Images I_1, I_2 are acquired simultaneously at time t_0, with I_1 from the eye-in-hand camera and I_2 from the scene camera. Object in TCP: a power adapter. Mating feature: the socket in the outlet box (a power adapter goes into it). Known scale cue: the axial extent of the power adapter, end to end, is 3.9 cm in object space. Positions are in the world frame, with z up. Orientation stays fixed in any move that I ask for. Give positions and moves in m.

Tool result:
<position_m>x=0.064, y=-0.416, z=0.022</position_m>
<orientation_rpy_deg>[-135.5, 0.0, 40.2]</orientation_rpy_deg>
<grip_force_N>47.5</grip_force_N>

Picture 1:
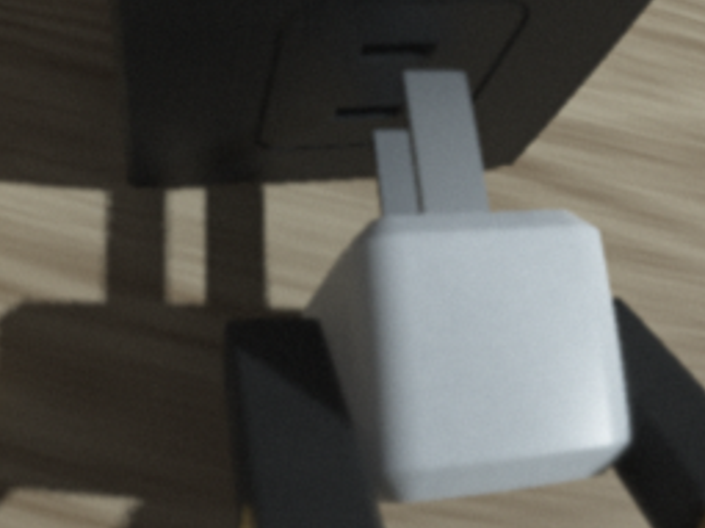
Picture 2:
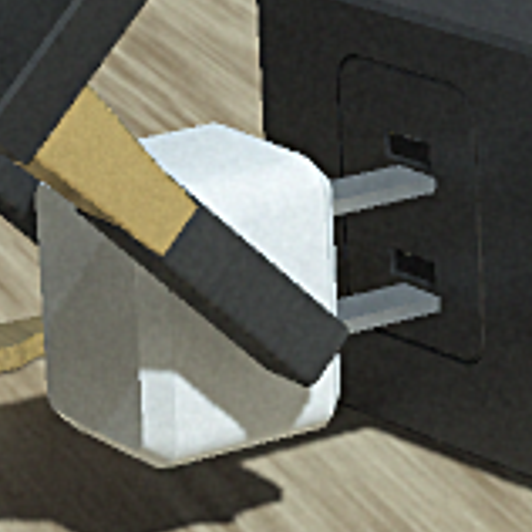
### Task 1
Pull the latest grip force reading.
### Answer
47.5 N
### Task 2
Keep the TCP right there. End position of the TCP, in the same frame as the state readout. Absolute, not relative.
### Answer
x=0.064, y=-0.416, z=0.022
